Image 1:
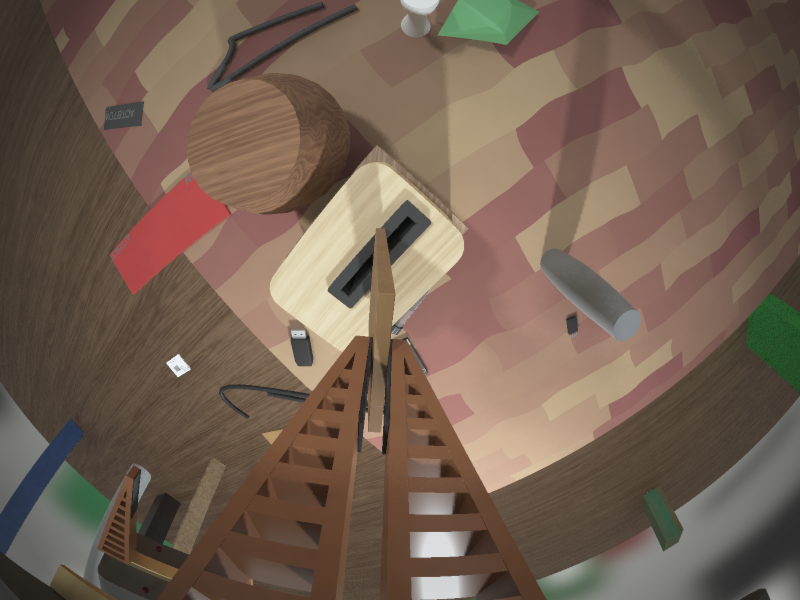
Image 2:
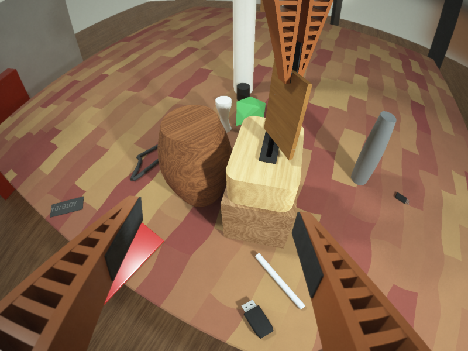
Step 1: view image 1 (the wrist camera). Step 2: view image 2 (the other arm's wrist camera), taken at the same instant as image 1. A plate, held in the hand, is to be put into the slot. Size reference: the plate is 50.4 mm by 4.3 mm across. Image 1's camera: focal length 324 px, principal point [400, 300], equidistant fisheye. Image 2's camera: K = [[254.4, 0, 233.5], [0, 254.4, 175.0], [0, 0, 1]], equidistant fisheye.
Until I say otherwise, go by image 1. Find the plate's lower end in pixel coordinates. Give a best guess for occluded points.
[376, 277]
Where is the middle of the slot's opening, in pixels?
[376, 257]
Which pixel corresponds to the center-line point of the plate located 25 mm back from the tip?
[376, 298]
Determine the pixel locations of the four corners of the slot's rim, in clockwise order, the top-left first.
[407, 216], [416, 223], [348, 296], [341, 289]
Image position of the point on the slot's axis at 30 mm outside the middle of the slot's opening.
[372, 280]
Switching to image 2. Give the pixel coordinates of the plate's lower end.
[277, 142]
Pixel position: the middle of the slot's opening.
[272, 138]
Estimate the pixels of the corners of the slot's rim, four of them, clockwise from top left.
[272, 123], [277, 124], [271, 157], [265, 156]
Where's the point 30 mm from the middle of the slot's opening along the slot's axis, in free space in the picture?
[274, 115]
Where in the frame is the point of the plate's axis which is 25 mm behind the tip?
[281, 122]
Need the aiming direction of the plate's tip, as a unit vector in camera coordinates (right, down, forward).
[-0.05, 0.67, 0.74]
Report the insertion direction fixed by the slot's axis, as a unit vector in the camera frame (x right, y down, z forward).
[0.01, 0.64, 0.76]
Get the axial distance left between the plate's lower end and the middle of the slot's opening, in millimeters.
2
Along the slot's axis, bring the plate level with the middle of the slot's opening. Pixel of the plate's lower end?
[277, 144]
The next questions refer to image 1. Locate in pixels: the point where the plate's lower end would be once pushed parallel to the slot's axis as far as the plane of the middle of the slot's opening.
[376, 275]
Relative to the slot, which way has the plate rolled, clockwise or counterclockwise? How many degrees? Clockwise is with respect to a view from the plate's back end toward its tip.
36 degrees counterclockwise
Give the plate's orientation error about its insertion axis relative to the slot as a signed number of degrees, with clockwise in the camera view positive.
-36°
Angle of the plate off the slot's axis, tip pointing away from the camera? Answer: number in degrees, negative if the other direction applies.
1
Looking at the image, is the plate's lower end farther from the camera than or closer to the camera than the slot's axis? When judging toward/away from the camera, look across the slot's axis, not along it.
Farther
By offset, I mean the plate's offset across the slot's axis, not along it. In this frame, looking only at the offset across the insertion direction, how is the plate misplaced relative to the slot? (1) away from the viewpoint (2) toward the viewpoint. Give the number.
1
